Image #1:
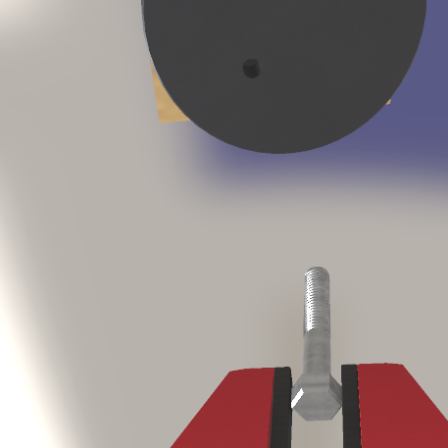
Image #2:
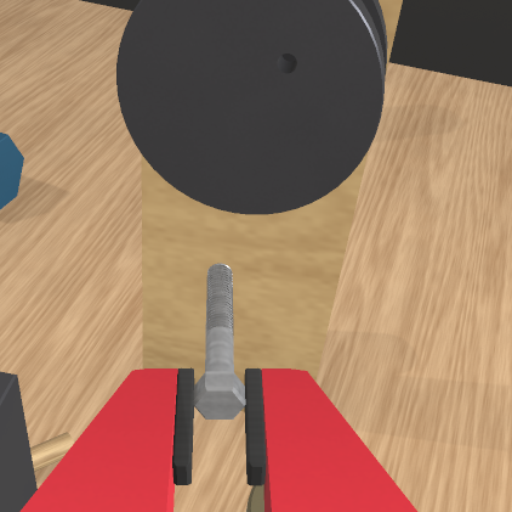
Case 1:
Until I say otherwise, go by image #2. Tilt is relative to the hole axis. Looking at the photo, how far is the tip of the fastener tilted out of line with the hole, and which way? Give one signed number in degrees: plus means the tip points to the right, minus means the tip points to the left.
-10.5°
